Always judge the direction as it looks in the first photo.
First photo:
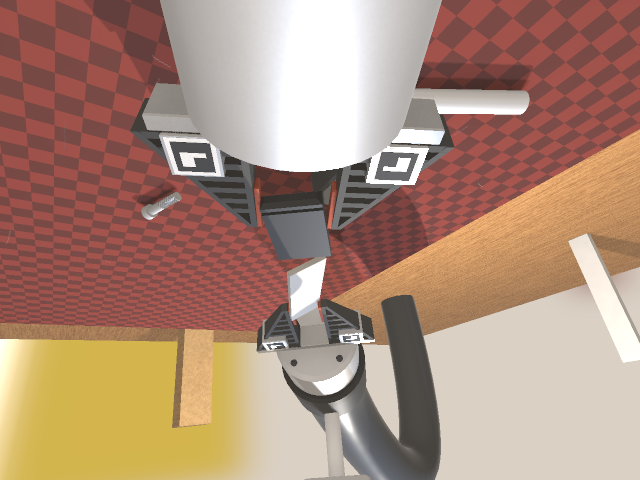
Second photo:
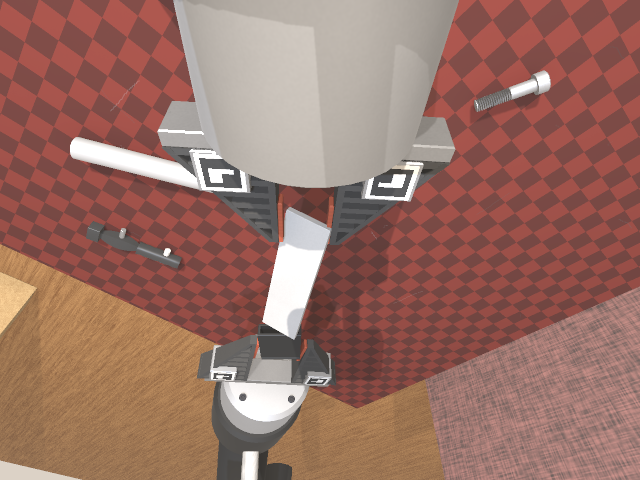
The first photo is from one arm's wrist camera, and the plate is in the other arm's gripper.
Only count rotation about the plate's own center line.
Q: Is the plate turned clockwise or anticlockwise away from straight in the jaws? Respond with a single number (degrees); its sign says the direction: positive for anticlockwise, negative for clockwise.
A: +26
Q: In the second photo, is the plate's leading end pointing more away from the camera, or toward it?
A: away
